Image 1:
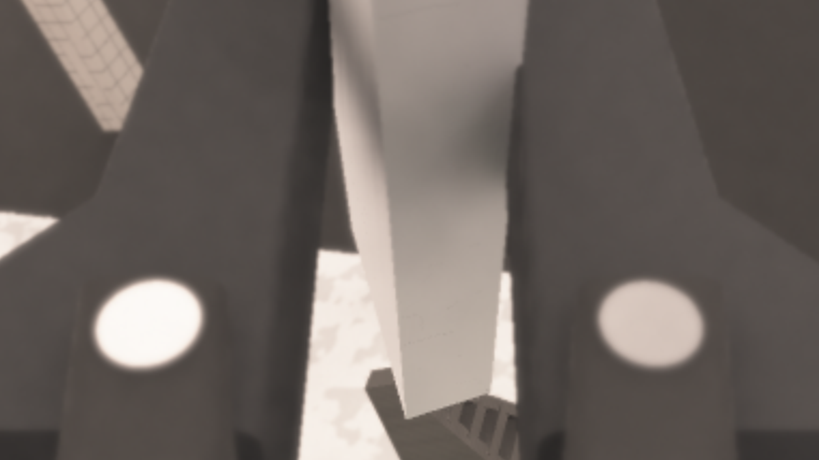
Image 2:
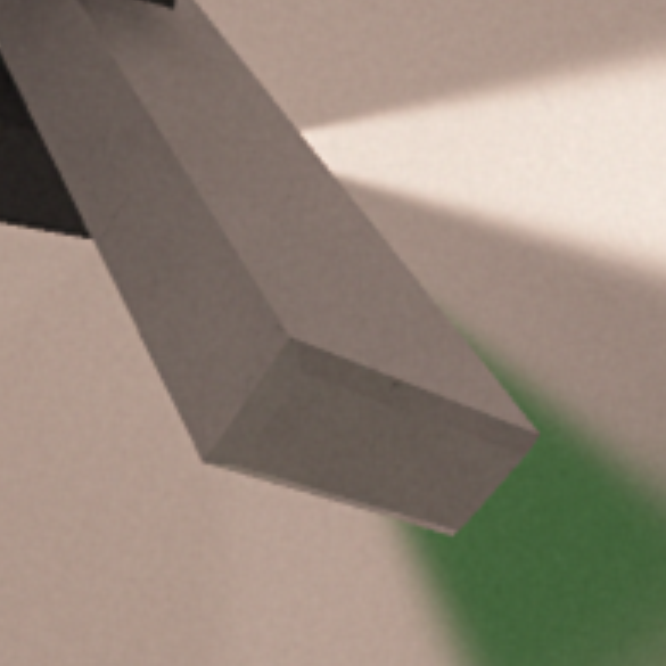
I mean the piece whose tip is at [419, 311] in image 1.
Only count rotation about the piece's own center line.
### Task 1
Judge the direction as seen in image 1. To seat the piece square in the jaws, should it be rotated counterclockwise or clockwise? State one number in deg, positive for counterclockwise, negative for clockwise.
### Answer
-17
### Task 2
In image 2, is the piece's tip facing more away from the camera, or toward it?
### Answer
Toward
